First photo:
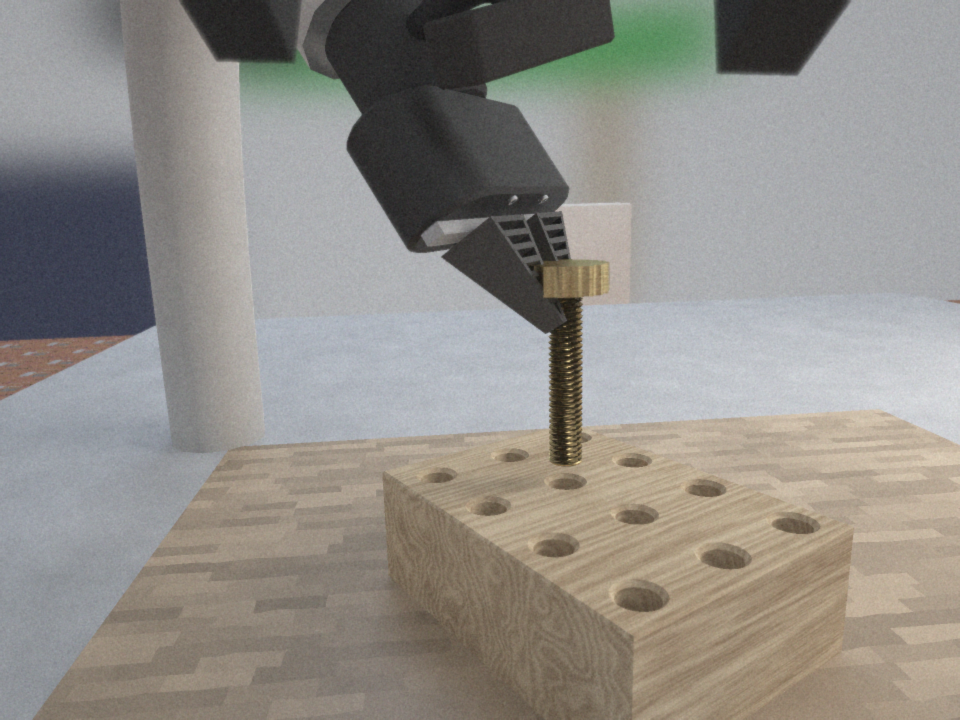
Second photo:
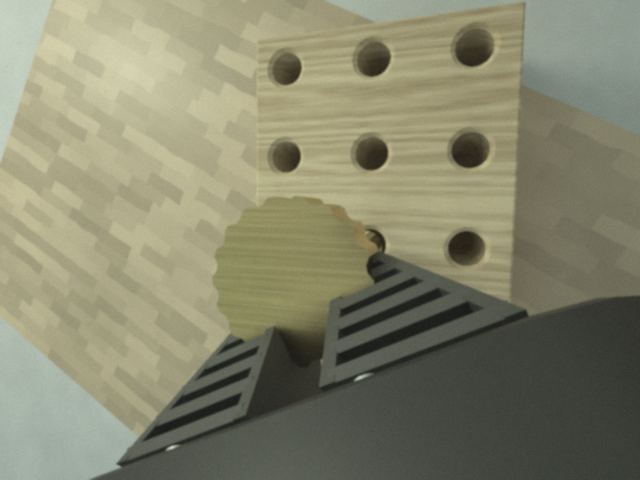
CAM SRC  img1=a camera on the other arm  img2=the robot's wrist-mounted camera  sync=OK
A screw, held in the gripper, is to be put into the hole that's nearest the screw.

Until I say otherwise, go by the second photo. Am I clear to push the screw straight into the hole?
Yes. It's lined up and straight, so push it straight in.
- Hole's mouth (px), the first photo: (565, 481)
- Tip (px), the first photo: (565, 460)
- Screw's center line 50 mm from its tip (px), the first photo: (565, 357)
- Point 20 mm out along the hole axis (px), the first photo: (565, 441)
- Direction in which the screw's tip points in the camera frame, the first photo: [0.03, 0.97, 0.22]
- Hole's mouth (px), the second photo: (368, 245)
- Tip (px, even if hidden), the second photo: (365, 247)
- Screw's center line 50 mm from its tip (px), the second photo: (337, 259)
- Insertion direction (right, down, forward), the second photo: [0.30, -0.06, 0.95]
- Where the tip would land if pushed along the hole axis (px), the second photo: (368, 245)
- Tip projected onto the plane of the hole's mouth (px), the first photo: (565, 481)
